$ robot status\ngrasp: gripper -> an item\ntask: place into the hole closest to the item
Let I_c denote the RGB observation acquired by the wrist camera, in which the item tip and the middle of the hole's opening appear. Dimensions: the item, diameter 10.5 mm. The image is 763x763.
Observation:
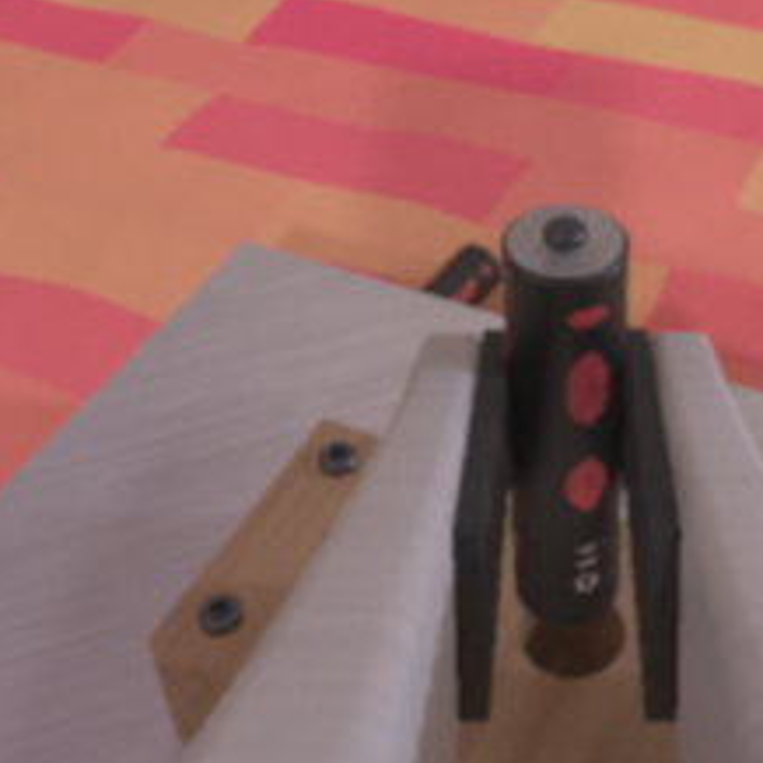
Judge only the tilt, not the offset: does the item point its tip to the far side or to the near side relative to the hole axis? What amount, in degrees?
0°

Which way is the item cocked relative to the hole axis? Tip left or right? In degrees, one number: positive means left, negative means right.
0

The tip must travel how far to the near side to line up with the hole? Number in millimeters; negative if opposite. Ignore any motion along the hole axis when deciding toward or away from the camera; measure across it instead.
0.3
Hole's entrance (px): (572, 632)
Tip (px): (566, 585)
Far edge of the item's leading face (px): (566, 545)
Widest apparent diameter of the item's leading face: 101 px
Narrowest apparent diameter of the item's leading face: 81 px
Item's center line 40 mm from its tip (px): (565, 277)
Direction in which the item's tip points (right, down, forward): [0.02, 0.78, 0.62]
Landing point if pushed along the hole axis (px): (566, 629)
